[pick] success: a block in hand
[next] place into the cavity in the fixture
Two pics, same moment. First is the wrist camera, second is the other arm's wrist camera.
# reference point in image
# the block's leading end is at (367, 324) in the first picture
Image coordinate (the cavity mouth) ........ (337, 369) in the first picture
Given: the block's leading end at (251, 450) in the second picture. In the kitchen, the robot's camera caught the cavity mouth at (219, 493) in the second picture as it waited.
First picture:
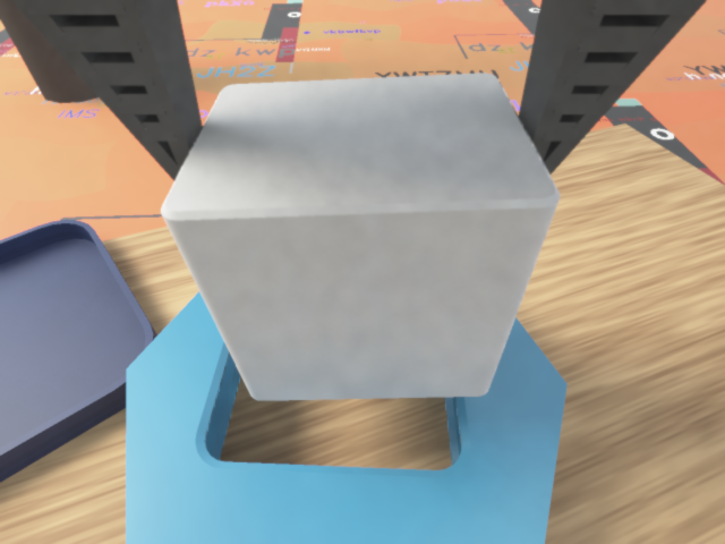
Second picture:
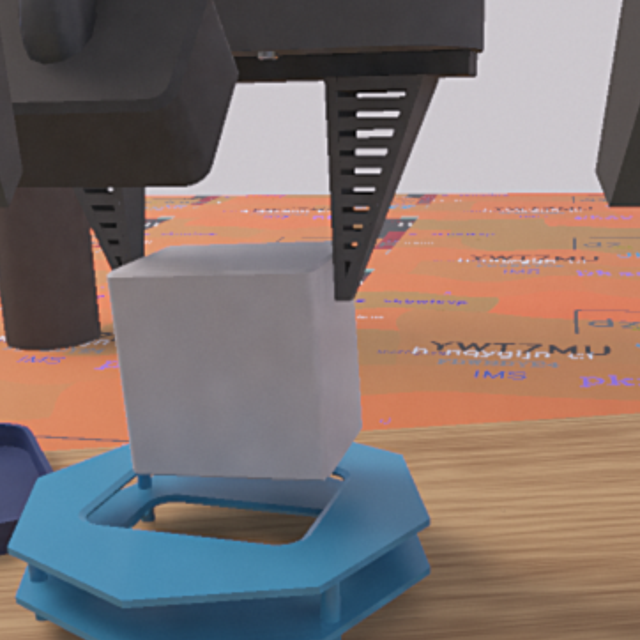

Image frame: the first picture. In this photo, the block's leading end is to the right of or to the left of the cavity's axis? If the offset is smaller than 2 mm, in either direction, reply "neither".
right
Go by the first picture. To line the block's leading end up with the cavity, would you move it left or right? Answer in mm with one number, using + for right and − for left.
-9
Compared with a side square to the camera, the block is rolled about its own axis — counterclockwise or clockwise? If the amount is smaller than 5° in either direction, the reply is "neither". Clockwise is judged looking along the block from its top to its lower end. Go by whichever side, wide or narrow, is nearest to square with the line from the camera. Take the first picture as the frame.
neither
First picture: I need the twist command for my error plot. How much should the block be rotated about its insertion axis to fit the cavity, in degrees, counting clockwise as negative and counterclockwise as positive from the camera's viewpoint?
-2°
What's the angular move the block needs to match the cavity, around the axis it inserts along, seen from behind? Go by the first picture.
2 degrees clockwise
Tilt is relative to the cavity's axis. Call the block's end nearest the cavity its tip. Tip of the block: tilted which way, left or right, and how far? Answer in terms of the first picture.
2° to the right
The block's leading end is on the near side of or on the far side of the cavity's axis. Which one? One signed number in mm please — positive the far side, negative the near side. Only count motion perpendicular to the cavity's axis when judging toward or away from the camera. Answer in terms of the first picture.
7
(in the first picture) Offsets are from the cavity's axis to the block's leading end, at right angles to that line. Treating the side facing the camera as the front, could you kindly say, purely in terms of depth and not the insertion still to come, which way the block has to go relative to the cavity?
Toward the front
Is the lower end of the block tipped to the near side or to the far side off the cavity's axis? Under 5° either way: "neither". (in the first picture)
neither
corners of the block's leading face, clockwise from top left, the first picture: (276, 271), (458, 266), (486, 394), (252, 399)
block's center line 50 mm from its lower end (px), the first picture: (359, 170)
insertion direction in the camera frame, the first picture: [0.00, 0.67, 0.74]
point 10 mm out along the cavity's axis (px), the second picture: (216, 462)
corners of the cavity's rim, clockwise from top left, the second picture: (76, 519), (157, 453), (349, 470), (296, 544)
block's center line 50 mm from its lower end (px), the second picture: (235, 285)
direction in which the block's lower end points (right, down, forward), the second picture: [0.08, 0.95, 0.31]
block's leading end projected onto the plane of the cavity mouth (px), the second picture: (253, 486)
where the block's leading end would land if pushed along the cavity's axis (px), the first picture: (367, 347)
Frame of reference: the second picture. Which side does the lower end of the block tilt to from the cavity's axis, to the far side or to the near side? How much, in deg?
near side, 1°
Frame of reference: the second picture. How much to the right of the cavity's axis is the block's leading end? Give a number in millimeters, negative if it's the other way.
11
